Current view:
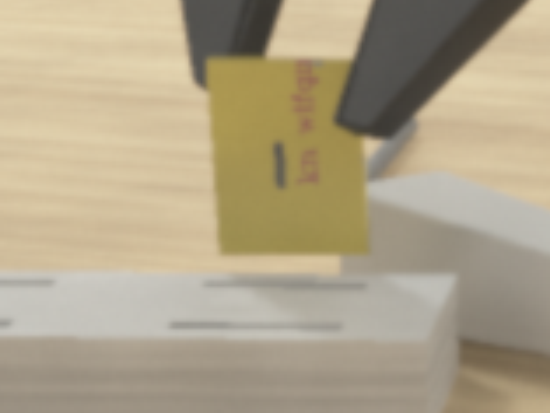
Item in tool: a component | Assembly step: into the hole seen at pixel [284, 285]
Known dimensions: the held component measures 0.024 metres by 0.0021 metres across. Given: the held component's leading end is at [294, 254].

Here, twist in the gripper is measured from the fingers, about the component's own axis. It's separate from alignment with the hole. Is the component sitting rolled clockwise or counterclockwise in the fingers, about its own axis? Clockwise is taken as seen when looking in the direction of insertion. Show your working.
Across its leading end, its midline runs from [220, 254] to [369, 254]
Square in the fingers, that would run from [231, 245] to [359, 263]
So it's rolled about 22° counterclockwise
Final answer: Counterclockwise
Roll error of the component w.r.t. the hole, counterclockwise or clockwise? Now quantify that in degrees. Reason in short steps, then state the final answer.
Across its leading end, its midline runs from [220, 254] to [369, 254]
Matched to the hole, that would run from [219, 255] to [369, 253]
So it's rolled about 2° clockwise
Final answer: Clockwise, 2°
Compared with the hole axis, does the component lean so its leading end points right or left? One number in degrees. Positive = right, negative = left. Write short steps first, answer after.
Leading end at [294, 254]
30 mm back along its center line: [283, 71]
If it were straight, that would be at [290, 66]
The difference has a component of 7.2 px left
At about 6.42 px/mm, that's 7.2 / 6.42 = 1.1 mm
Its tail end leans asin(1.1 / 30) = 2° that way, so its leading end points right
Final answer: 2
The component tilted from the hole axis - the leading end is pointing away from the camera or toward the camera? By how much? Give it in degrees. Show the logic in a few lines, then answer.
If it were straight, the component would be seen about 78° from end-on
It's seen about 72° from end-on
Its tail end leans 78 - 72 = 6° toward the camera, so its leading end points away from the camera
Final answer: Away, 6°
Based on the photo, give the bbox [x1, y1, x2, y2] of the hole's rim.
[199, 281, 368, 288]
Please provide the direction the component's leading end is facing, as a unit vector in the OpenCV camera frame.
[0.05, 0.96, 0.27]
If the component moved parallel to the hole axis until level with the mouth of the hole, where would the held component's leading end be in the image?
[295, 270]
